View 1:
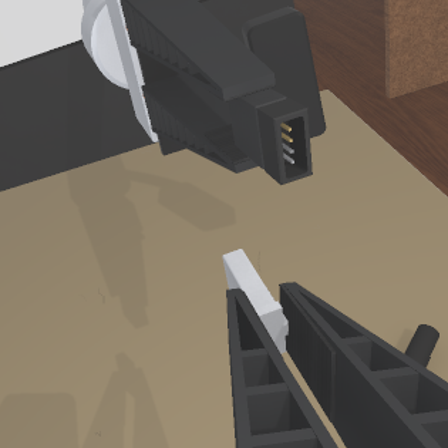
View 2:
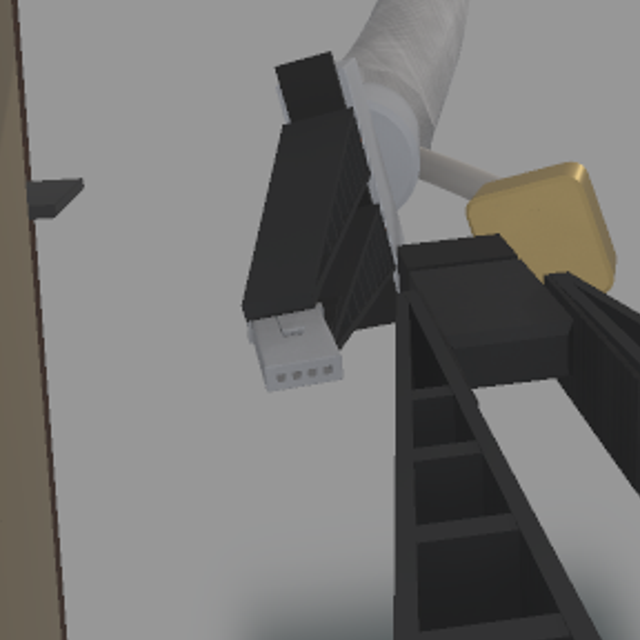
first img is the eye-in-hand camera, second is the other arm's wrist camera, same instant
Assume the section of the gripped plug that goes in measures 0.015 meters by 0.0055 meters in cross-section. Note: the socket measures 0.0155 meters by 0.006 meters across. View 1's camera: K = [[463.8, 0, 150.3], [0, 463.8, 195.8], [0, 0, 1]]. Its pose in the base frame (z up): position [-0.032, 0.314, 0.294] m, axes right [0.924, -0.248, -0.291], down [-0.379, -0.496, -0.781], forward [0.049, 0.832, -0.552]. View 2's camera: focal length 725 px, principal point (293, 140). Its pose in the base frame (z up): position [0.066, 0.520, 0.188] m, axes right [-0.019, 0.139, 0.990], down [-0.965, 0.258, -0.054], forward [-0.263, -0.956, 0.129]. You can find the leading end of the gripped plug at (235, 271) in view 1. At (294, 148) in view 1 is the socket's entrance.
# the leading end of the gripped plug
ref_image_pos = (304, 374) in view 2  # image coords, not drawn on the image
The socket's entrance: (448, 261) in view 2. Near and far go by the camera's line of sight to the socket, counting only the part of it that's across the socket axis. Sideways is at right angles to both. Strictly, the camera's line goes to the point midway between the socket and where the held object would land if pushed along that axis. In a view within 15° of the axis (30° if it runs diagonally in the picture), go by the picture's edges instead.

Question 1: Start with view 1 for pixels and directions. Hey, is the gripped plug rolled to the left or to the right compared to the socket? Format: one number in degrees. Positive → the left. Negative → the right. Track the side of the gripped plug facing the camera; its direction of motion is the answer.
2
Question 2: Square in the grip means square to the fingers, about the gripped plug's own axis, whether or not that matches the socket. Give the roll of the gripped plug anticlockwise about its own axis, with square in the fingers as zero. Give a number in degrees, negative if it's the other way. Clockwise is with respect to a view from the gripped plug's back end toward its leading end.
11
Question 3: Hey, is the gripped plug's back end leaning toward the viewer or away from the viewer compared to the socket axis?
Away
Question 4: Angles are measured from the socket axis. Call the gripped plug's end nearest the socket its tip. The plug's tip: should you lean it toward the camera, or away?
away
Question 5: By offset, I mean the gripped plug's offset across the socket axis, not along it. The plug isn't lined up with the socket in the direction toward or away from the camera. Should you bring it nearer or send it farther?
Nearer
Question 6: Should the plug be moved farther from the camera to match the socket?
No
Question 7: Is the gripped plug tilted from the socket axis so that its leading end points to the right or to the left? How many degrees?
Right, 4°
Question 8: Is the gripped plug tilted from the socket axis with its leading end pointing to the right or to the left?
Right
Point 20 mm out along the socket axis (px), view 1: (342, 181)
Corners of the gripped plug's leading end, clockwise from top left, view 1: (221, 254), (241, 247), (248, 286), (229, 293)
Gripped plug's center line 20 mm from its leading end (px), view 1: (269, 329)
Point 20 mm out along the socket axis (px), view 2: (422, 220)
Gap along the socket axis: 3.3 mm
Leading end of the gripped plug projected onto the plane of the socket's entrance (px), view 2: (306, 384)
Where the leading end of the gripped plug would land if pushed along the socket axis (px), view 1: (230, 264)
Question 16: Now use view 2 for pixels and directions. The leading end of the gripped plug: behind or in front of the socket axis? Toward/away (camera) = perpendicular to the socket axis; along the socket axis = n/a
Behind
